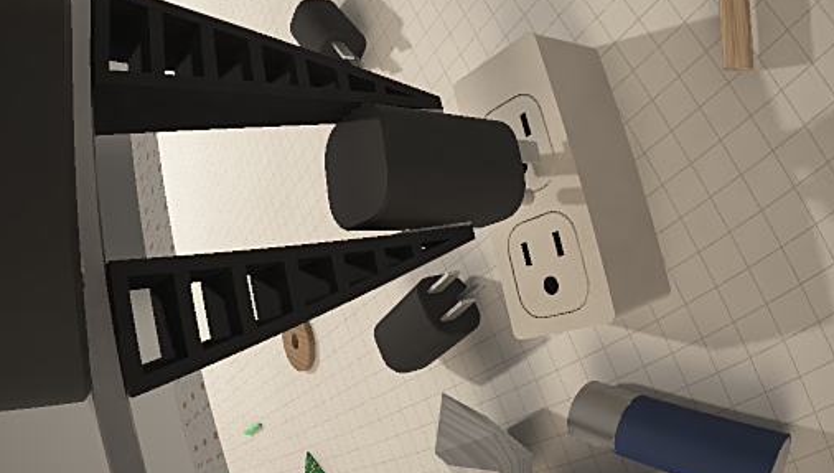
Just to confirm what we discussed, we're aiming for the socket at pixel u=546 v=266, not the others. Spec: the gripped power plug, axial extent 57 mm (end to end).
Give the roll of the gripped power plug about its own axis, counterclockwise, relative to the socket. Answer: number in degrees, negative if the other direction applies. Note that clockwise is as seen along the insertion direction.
-2
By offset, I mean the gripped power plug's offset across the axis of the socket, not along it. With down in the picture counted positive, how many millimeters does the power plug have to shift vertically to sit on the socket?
26.3 mm
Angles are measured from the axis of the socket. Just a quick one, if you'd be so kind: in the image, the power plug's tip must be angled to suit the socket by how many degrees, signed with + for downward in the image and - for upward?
-4°
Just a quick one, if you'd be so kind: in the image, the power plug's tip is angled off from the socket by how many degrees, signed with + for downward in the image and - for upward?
+4°
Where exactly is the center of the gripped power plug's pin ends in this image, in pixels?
(525, 177)
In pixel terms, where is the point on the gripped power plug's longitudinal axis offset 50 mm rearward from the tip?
(379, 169)
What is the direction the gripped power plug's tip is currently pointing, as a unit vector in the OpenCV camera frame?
[0.81, 0.07, 0.58]
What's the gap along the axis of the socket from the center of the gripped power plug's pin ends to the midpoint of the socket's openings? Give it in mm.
4.7 mm
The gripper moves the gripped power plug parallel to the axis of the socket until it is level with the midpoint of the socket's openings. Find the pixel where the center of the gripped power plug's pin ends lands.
(536, 176)
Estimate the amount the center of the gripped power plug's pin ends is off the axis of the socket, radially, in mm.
26.3 mm
